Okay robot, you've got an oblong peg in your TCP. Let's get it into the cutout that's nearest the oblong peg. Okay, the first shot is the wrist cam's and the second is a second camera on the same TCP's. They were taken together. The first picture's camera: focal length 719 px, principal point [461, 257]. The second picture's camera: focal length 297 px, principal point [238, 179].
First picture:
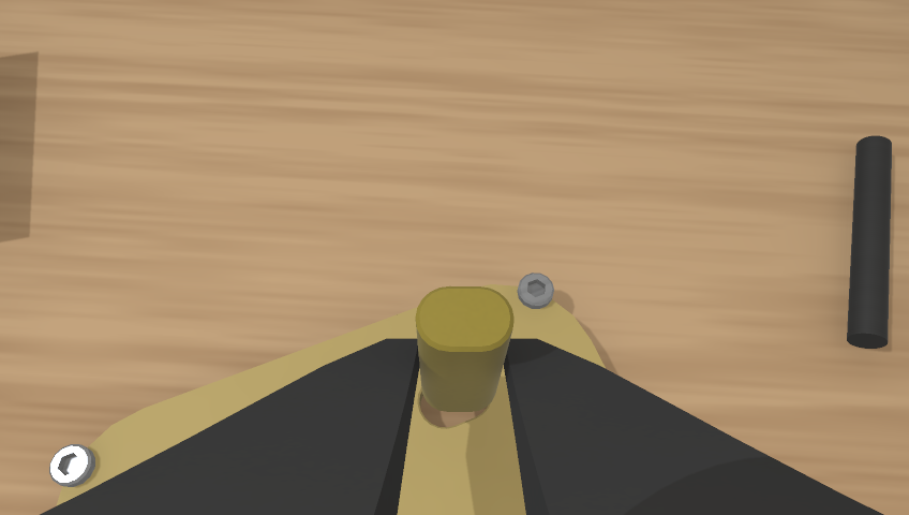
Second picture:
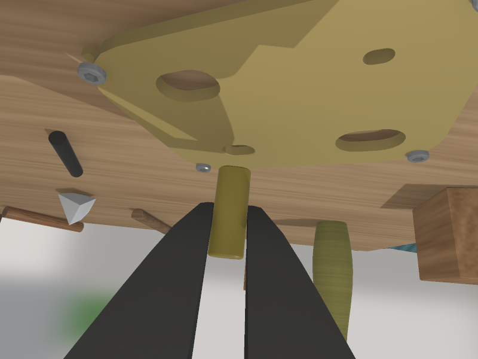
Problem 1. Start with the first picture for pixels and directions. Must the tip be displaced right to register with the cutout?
No

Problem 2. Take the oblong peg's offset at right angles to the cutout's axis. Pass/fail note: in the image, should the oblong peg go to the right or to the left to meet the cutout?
To the left

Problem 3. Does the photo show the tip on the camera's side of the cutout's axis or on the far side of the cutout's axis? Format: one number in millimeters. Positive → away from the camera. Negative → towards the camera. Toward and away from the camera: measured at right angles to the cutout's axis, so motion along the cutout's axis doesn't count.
-0.5

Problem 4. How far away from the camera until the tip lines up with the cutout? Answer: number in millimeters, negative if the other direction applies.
+0.5

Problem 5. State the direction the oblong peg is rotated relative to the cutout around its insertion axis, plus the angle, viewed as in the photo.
clockwise, 22°

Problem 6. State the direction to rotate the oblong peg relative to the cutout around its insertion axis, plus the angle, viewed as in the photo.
counterclockwise, 22°

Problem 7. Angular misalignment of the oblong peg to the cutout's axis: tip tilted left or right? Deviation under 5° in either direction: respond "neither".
neither

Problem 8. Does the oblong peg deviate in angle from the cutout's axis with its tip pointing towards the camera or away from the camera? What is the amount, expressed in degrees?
Away, 1°
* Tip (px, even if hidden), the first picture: [459, 386]
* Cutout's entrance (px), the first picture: [455, 396]
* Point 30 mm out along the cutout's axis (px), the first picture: [456, 337]
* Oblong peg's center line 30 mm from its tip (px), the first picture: [464, 323]
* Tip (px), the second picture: [235, 170]
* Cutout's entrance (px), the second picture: [238, 150]
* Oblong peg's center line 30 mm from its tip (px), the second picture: [226, 250]
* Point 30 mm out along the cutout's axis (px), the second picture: [231, 227]
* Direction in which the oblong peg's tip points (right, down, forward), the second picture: [0.10, -0.93, 0.35]
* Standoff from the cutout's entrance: 8.2 mm
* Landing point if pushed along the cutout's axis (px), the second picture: [236, 150]
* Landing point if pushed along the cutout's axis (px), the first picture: [458, 399]

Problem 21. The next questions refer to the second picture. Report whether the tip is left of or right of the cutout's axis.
Left

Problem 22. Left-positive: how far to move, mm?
-0.6 mm

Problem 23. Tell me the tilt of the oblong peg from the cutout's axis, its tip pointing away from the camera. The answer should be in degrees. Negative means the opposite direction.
+1
